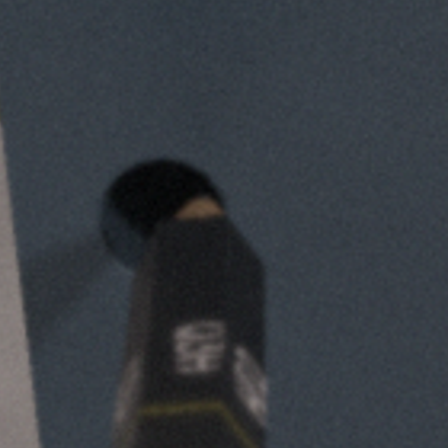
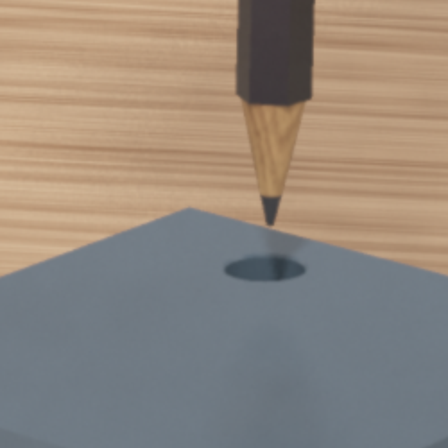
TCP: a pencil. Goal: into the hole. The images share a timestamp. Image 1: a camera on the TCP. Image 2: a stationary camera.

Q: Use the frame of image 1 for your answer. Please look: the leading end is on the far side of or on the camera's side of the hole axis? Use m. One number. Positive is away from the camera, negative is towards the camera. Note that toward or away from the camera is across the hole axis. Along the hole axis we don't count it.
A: -0.0039

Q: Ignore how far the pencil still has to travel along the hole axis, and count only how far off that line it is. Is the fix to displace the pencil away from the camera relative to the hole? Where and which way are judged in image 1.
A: Yes
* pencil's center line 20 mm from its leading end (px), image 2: (274, 58)
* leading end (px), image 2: (270, 225)

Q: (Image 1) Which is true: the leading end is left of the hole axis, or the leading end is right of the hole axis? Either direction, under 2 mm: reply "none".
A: right

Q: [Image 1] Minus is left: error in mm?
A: 3.0 mm
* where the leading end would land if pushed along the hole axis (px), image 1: (202, 172)
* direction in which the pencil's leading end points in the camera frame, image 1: [0.06, -0.26, 0.96]
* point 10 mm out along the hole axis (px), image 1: (161, 264)
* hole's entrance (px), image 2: (265, 267)
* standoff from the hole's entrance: 0.0068 m
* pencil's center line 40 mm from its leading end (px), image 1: (190, 408)
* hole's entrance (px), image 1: (162, 221)

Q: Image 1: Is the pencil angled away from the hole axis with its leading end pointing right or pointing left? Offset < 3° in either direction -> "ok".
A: ok

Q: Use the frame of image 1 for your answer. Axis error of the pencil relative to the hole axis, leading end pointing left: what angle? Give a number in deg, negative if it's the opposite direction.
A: -1
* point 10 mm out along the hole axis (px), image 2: (265, 185)
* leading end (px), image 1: (203, 200)
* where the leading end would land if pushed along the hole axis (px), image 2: (269, 281)
